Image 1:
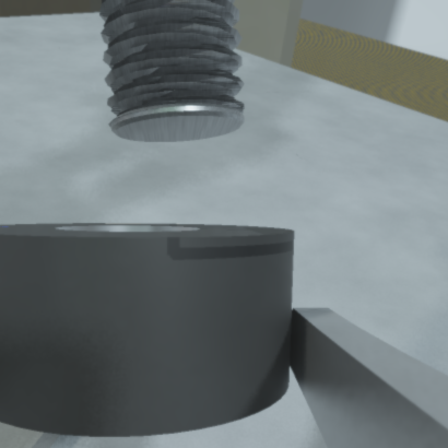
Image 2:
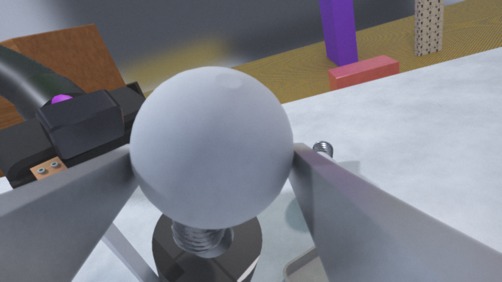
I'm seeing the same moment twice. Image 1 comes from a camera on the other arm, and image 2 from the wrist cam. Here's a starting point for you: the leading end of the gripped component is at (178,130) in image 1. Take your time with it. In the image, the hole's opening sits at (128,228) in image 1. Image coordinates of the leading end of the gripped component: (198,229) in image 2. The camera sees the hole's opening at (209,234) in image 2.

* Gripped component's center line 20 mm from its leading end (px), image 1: (170,19)
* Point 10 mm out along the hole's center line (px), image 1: (128,174)
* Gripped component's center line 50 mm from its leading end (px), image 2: (211,163)
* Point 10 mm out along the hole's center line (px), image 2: (210,225)
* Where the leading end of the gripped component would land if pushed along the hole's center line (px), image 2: (198,246)
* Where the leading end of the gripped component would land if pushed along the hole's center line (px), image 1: (178,228)
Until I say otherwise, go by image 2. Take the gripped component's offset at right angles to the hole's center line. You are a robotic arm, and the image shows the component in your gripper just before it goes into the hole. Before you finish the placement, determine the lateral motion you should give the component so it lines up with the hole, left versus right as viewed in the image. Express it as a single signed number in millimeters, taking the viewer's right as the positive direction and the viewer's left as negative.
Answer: +6.1 mm
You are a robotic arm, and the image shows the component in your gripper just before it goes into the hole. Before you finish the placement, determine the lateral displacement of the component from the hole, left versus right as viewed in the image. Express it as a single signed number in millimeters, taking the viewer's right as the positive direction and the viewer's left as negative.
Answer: -6.1 mm
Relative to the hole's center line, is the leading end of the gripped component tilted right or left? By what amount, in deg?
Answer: Left, 6 degrees
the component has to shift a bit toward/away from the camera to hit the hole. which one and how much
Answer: away, 7.2 mm
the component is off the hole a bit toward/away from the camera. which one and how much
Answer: toward, 7.2 mm
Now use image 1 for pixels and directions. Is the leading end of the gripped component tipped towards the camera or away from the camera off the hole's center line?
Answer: Towards
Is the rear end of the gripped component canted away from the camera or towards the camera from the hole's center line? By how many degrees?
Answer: Away, 4 degrees
